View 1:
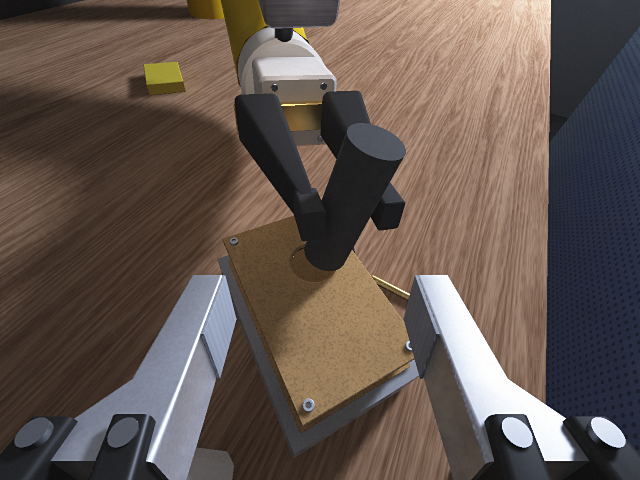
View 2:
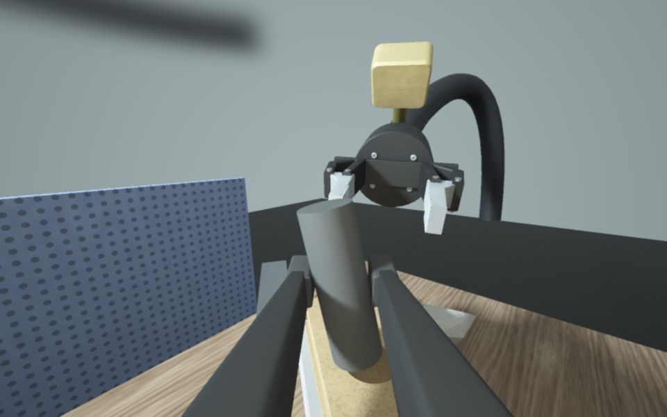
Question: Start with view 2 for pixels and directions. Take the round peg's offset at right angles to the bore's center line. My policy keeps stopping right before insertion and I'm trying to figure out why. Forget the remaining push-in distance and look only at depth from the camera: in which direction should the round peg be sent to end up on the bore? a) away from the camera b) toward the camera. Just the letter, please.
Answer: a

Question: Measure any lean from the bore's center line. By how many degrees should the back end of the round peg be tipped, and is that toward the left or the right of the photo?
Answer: 11°, toward the right.

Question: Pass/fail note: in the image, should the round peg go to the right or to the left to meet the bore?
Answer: To the right
